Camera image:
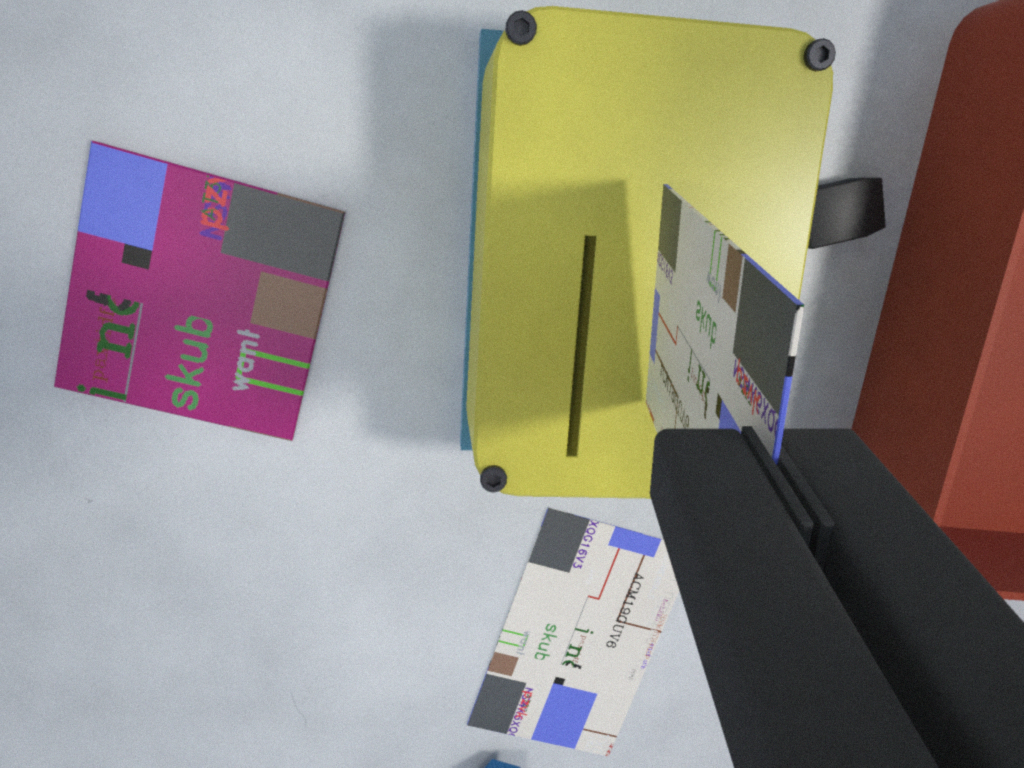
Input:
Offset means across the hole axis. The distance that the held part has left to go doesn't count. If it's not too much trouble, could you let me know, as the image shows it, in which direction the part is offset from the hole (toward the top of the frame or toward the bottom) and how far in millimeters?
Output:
Toward the top of the frame, 13.3 mm

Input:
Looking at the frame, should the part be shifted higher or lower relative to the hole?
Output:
Lower

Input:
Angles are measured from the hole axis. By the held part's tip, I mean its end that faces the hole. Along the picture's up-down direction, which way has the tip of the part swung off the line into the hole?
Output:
Upward

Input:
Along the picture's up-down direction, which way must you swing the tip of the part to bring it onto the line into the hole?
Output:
Downward

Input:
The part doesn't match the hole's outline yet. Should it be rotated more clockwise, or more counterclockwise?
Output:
It should be rotated more clockwise.

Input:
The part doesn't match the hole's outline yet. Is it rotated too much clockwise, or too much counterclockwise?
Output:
It's rotated too much counterclockwise.

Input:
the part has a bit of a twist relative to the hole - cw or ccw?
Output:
ccw

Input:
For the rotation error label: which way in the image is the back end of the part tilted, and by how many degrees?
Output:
Left, 6°

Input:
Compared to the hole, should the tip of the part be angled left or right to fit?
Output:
Left.

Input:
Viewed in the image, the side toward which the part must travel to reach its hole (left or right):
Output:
Left

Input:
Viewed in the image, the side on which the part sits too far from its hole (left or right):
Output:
Right
